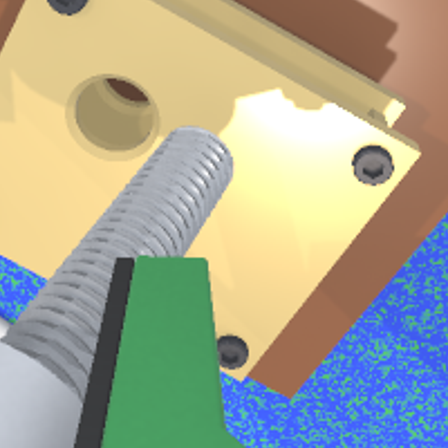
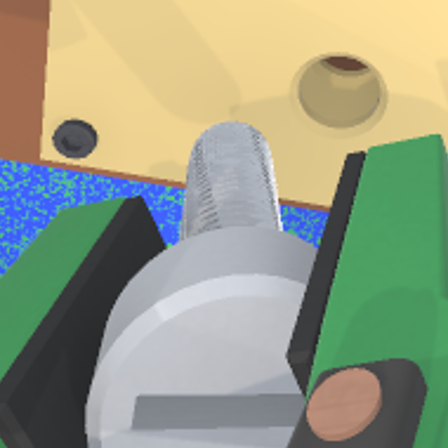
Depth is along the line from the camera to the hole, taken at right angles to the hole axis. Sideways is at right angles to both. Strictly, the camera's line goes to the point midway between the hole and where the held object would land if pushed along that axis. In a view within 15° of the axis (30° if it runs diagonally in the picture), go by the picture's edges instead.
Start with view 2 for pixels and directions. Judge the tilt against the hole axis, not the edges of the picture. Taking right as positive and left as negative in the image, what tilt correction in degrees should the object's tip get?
9°
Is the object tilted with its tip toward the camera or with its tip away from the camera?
It's tilted 16° with its tip away from the camera.
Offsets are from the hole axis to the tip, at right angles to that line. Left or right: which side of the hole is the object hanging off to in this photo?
left
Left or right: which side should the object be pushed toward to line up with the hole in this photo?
right
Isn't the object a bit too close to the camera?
No
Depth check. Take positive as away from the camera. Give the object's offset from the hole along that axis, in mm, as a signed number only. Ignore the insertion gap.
+9
